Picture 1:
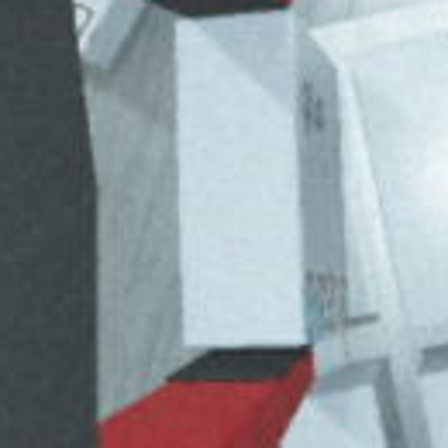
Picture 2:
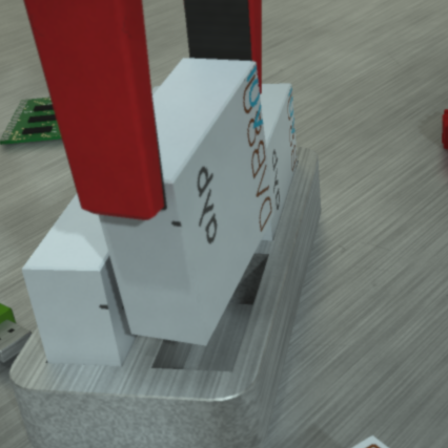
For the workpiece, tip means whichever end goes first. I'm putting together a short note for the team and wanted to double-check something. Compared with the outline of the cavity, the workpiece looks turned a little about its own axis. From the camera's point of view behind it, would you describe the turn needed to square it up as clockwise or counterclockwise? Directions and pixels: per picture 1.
Counterclockwise
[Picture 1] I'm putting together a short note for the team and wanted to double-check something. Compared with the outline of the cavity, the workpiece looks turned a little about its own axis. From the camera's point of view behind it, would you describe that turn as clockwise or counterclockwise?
Clockwise
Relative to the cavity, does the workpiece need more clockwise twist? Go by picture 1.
No.
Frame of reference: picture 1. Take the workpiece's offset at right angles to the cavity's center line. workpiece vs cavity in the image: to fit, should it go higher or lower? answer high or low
low
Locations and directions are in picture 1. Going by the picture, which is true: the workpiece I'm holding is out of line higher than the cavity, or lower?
higher
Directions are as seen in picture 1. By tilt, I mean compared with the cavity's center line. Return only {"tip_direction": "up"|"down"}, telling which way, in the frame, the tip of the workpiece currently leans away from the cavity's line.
{"tip_direction": "down"}
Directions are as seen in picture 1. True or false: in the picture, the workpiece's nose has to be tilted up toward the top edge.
True
